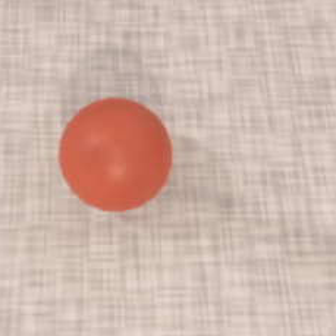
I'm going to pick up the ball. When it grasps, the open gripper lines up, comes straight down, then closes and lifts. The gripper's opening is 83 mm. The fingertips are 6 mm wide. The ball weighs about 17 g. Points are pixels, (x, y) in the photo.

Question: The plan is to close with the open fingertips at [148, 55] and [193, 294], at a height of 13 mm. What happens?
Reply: A finger catches its edge, and pushes it aside.
